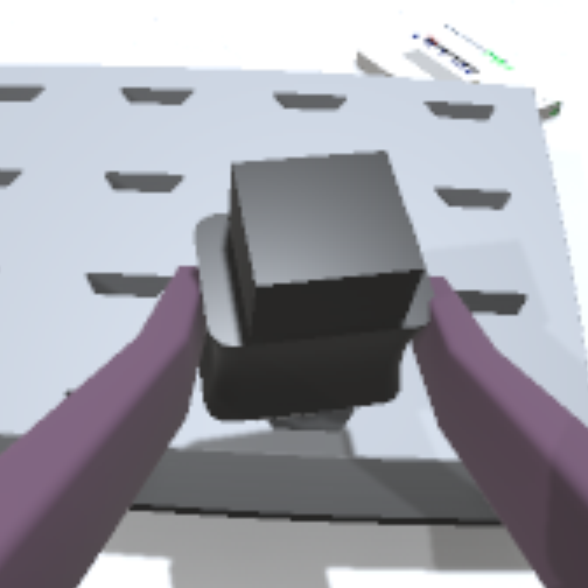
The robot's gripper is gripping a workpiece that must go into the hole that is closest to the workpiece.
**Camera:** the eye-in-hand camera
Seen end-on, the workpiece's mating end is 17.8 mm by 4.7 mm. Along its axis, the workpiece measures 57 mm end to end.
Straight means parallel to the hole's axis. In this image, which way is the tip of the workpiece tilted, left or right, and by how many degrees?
Left, 2 degrees
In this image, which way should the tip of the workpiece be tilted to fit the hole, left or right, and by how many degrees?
Right, 2 degrees
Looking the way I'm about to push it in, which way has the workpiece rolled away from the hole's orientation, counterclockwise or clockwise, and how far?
Counterclockwise, 12°.
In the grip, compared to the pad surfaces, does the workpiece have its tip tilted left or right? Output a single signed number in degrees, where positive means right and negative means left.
-3
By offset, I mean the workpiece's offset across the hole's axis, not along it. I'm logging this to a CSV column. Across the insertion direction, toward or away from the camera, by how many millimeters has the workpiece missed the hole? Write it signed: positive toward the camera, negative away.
3
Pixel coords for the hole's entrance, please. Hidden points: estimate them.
(306, 417)
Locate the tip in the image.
(284, 406)
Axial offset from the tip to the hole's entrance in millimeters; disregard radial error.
9 mm
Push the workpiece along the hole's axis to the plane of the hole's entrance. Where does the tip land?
(281, 425)
